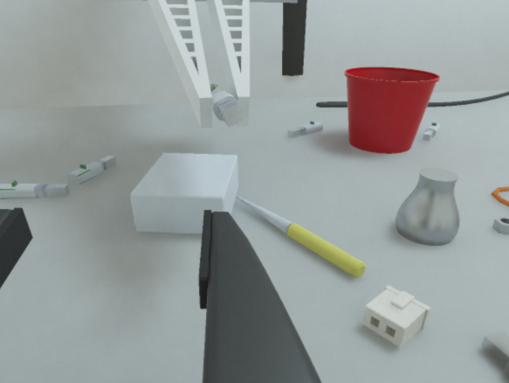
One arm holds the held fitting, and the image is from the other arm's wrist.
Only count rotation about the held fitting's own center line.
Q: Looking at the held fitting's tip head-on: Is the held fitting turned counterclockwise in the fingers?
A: Yes
